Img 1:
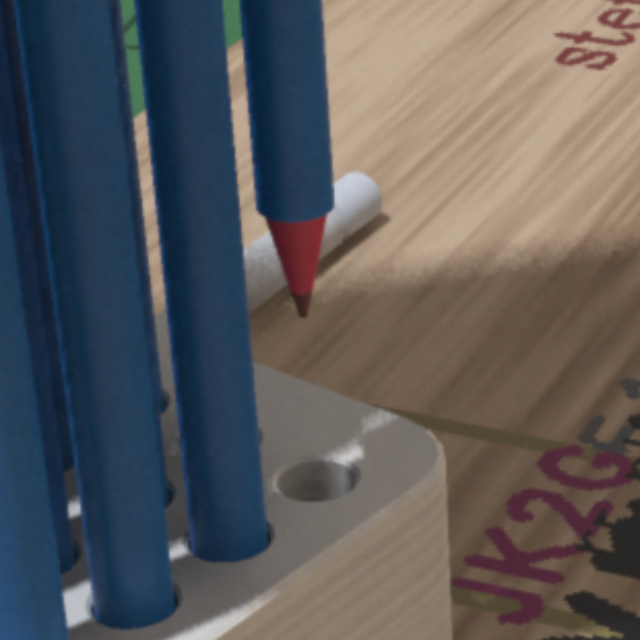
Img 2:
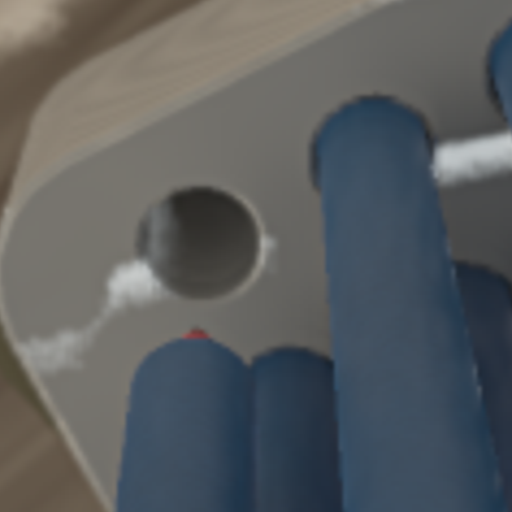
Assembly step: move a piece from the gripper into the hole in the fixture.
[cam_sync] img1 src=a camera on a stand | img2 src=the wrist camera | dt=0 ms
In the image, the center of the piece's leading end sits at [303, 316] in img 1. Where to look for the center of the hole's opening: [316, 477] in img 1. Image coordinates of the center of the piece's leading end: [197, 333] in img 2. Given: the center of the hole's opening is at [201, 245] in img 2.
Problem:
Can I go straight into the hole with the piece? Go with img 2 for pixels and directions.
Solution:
Yes. It's lined up and straight, so slide it straight in.

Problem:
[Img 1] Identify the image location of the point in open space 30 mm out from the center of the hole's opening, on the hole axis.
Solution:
[298, 221]

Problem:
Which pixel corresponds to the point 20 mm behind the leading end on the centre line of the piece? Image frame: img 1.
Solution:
[290, 134]

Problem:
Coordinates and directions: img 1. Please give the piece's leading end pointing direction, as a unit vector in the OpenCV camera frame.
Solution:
[-0.01, 0.86, 0.51]

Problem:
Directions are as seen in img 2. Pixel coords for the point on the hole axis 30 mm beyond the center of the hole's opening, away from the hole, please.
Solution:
[191, 386]

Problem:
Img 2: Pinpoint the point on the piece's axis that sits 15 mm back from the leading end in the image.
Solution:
[192, 413]

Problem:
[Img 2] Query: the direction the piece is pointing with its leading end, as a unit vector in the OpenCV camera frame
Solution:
[0.04, -0.29, 0.96]

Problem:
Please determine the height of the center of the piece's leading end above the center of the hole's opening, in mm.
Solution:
19.3

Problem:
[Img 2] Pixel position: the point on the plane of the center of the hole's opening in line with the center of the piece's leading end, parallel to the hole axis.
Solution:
[203, 247]

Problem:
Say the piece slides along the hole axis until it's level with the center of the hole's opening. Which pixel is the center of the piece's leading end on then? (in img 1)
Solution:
[314, 477]

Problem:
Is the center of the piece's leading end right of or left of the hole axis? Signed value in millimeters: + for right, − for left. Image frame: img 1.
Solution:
-0.2
